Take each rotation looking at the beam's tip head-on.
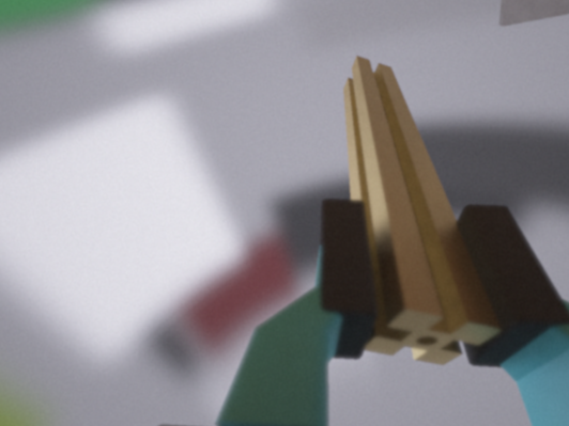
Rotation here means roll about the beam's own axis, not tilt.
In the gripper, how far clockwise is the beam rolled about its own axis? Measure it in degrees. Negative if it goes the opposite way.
-16.2

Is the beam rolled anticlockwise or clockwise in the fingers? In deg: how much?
Anticlockwise, 16.2°
